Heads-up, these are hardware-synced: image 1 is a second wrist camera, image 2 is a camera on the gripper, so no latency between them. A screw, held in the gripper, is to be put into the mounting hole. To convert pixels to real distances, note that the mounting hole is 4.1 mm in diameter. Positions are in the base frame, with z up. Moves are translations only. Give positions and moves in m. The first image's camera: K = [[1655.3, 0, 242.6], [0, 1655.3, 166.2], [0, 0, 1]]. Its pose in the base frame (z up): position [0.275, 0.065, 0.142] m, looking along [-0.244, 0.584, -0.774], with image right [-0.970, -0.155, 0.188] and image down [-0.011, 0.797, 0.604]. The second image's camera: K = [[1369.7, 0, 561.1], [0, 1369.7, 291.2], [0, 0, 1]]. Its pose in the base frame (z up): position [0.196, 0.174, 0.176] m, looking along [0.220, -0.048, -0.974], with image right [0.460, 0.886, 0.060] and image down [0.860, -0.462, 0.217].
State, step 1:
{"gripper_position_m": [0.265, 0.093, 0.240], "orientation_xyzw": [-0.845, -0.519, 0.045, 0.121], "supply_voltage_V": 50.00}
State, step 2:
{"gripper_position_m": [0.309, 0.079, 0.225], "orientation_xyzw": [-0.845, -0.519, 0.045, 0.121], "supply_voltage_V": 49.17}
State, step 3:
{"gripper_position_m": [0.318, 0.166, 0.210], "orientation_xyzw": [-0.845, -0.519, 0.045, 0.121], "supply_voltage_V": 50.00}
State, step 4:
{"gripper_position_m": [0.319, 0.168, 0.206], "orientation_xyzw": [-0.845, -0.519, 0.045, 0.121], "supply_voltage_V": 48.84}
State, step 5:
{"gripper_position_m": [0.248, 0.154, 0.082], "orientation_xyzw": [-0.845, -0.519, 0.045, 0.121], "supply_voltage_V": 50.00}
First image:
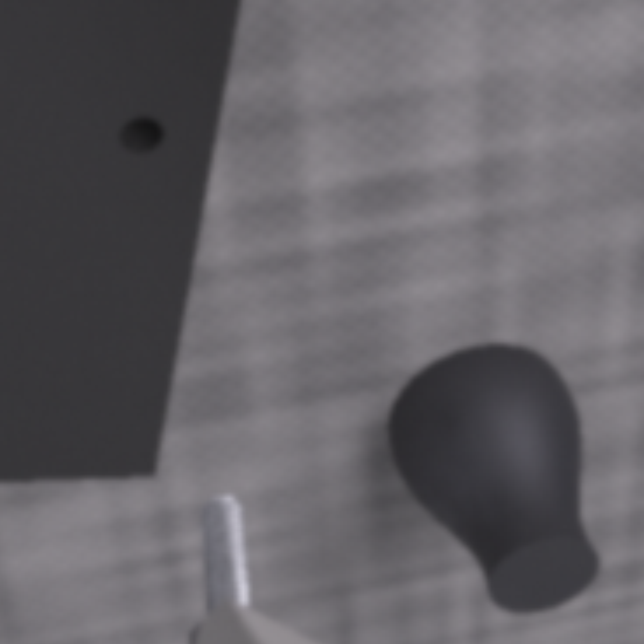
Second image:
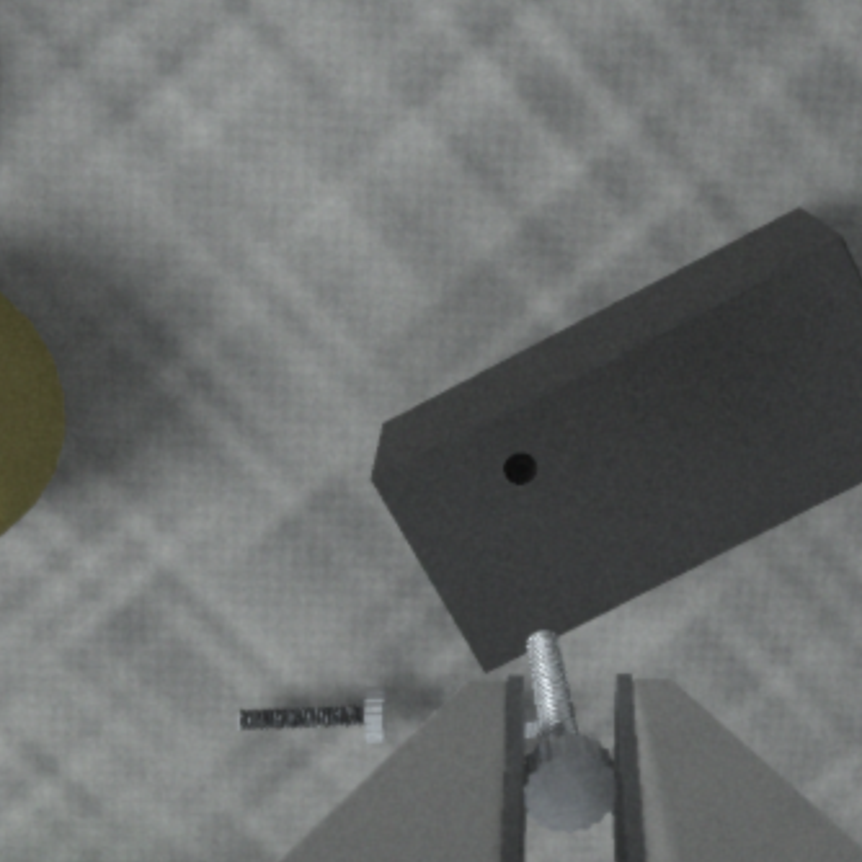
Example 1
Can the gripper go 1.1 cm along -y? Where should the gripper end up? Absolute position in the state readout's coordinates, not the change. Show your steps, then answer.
Now at [0.248, 0.154, 0.082]
Move by [0.000, -0.011, 0.000]
x: 0.248 + 0.000 = 0.248
y: 0.154 - 0.011 = 0.143
z: 0.082 + 0.000 = 0.082
So: [0.248, 0.143, 0.082]
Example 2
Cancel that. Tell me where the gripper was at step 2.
[0.309, 0.079, 0.225]
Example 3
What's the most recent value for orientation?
[-0.845, -0.519, 0.045, 0.121]
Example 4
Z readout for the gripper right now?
0.082 m
